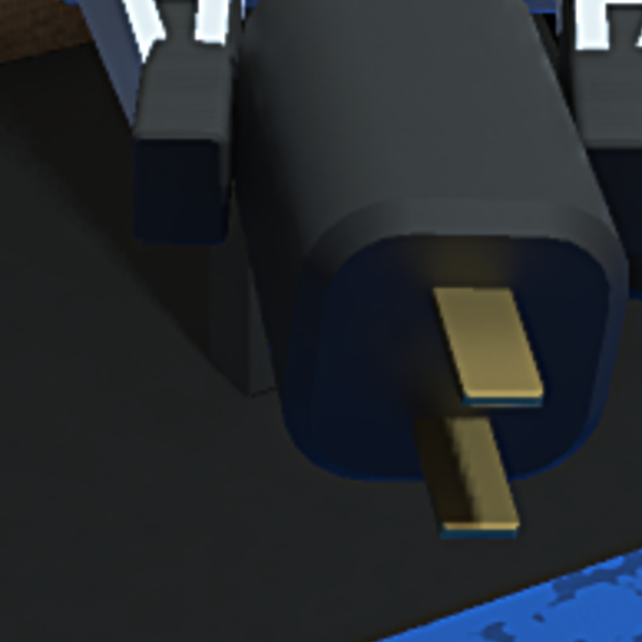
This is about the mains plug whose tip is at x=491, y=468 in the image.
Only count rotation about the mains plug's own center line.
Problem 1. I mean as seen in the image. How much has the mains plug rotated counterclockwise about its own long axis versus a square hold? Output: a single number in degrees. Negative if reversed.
-6
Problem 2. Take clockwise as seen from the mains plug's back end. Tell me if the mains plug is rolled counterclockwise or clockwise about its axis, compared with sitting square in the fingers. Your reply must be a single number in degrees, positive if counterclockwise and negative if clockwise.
+6
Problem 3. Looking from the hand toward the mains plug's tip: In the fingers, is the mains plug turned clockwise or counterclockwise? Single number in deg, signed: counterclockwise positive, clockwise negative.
+6
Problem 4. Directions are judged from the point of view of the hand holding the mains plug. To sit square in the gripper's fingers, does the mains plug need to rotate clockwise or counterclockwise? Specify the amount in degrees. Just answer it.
6° clockwise
